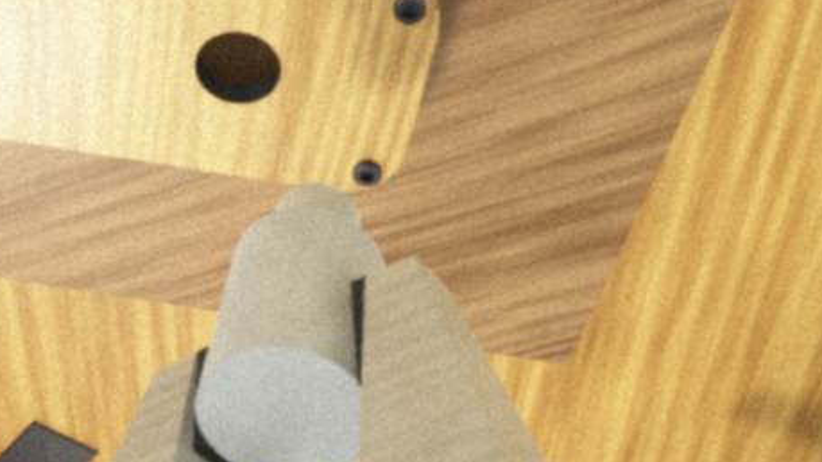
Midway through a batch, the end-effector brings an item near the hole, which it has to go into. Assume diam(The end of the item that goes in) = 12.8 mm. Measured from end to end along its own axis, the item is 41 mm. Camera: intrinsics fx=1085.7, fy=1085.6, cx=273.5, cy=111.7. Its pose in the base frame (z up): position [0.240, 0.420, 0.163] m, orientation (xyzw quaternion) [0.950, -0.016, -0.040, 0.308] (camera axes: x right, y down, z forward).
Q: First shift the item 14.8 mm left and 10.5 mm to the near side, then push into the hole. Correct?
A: Not yet. Swing the item's rear end 4 degrees right and 6 degrees to the far side, pivoting on its tip. Then make that move, and slide it straight in.
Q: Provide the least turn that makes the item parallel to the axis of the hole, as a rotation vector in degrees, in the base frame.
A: [6, 3, 0]
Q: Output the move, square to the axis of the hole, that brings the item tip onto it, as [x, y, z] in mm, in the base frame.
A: [-13.2, 12.5, 0.0]
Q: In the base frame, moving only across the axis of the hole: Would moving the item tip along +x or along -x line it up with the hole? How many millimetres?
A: -x, 13.2 mm
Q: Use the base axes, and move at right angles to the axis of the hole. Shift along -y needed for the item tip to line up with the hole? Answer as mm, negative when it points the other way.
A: -12.5
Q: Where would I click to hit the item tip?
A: [317, 216]
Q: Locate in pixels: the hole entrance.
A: [237, 68]
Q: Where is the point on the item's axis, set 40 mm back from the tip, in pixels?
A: [285, 410]
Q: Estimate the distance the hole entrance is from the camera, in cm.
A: 17.5 cm
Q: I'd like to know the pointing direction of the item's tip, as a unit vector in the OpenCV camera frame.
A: [0.13, -0.49, 0.86]
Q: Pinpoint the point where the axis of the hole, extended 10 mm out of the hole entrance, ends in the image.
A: [231, 104]
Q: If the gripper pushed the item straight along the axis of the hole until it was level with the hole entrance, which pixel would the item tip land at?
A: [322, 130]
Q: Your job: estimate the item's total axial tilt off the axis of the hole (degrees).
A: 7 degrees
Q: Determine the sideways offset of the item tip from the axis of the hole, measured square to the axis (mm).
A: 18.2 mm
